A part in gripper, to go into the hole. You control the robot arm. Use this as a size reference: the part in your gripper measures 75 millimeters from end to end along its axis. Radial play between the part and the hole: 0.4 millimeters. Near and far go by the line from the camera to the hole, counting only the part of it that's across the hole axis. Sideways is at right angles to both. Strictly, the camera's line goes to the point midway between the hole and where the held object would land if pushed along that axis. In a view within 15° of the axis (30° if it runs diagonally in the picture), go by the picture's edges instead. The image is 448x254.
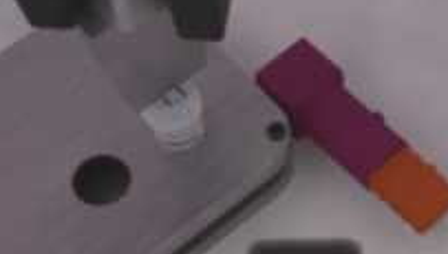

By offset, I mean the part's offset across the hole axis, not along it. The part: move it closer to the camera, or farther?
Closer

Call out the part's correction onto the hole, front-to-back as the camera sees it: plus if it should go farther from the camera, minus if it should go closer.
-5.9 mm

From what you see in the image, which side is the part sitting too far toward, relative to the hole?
The right

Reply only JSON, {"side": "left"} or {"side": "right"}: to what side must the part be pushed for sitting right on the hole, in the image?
{"side": "left"}

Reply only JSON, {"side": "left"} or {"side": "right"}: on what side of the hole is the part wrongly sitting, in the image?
{"side": "right"}
